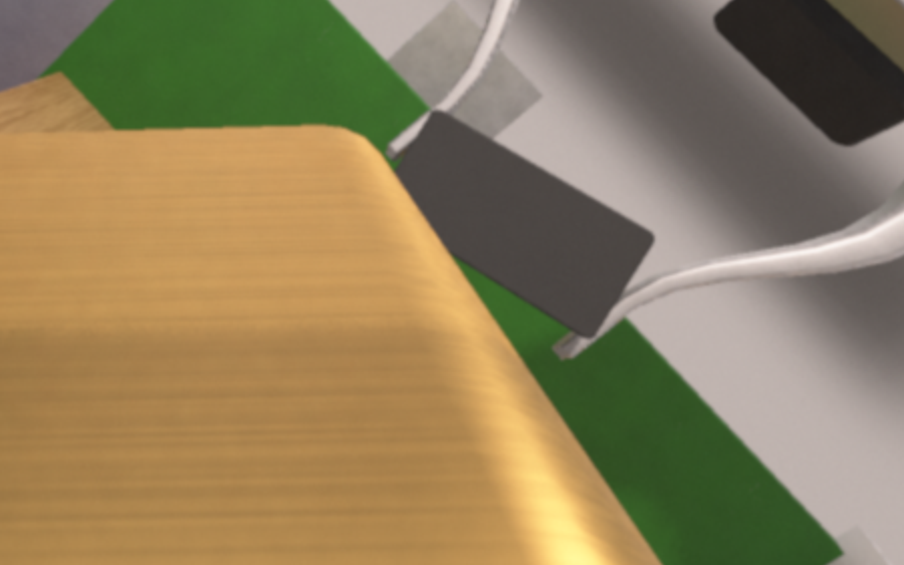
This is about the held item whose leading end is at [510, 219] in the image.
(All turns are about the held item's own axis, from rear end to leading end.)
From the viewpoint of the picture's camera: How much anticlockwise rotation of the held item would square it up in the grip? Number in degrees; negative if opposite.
-18
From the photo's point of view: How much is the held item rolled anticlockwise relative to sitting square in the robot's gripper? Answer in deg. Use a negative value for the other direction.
18
